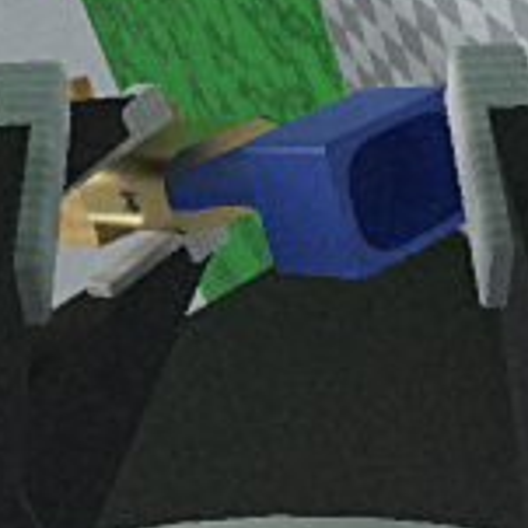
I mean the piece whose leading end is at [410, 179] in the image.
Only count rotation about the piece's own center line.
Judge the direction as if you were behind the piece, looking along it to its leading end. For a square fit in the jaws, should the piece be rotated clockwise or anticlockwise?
Clockwise
